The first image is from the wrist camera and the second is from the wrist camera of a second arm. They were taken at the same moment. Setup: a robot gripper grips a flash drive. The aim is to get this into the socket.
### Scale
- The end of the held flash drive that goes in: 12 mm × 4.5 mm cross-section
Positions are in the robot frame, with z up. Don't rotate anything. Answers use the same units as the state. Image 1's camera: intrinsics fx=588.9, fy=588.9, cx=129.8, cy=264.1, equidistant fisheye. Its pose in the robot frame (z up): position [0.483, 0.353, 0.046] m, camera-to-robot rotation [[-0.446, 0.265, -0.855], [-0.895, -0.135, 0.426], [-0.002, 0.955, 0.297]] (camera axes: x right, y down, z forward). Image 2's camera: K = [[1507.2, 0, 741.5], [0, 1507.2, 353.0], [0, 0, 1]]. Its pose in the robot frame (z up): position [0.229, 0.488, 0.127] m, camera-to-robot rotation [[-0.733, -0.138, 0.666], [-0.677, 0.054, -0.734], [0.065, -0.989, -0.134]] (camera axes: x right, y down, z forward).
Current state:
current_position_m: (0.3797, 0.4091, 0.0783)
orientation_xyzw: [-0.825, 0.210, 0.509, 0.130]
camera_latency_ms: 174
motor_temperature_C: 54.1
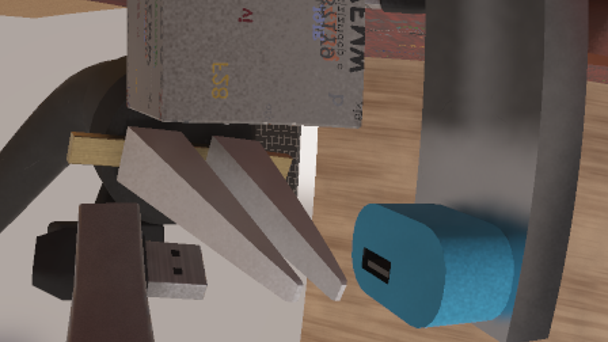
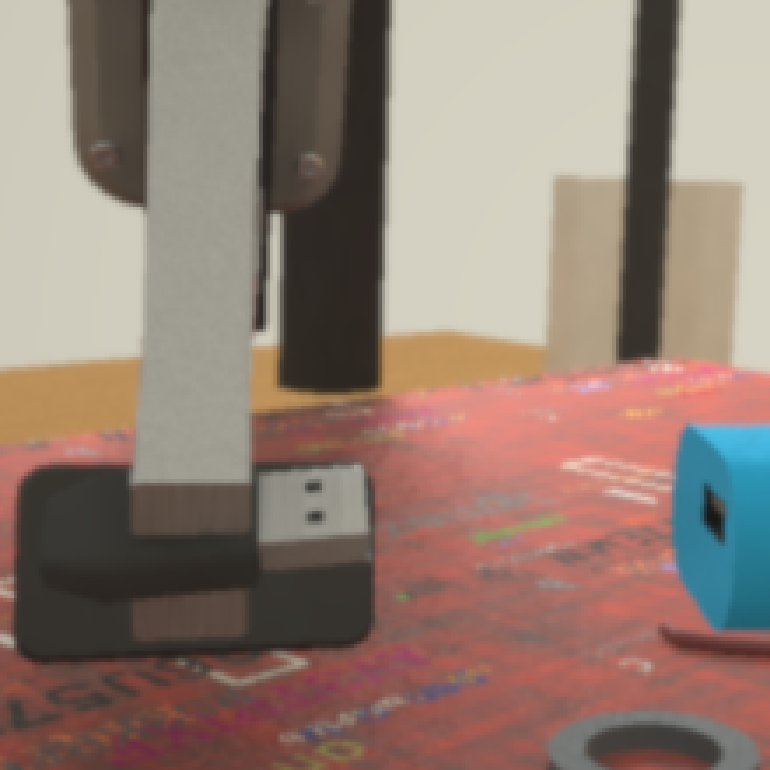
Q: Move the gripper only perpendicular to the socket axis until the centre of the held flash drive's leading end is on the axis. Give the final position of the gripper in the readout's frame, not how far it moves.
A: (0.3798, 0.4090, 0.0784)

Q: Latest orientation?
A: [-0.825, 0.210, 0.509, 0.130]

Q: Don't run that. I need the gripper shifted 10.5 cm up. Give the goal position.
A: (0.3797, 0.4091, 0.1833)
